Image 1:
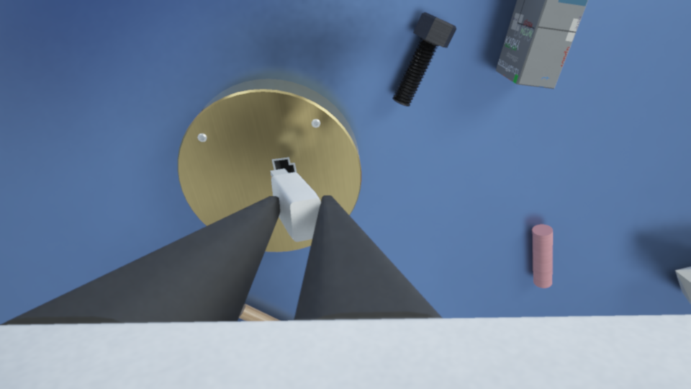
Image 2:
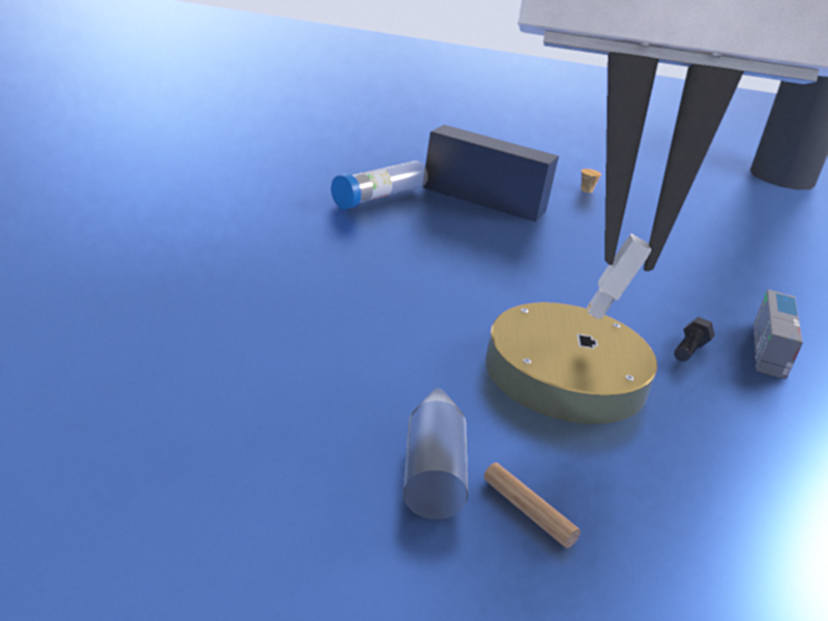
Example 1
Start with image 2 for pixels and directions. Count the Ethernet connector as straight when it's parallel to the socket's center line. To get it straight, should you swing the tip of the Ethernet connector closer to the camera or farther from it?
farther
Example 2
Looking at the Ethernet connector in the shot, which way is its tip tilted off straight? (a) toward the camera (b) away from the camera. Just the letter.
a
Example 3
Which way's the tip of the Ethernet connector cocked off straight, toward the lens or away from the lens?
Toward
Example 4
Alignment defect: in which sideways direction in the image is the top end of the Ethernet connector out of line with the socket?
Right
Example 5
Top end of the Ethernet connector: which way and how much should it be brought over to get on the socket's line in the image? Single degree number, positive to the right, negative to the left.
-18°
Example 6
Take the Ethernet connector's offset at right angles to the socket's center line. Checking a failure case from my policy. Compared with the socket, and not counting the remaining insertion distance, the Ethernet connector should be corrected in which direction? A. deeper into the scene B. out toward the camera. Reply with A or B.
B
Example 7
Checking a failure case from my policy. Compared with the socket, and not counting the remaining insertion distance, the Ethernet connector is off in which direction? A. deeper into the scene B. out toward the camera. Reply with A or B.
A
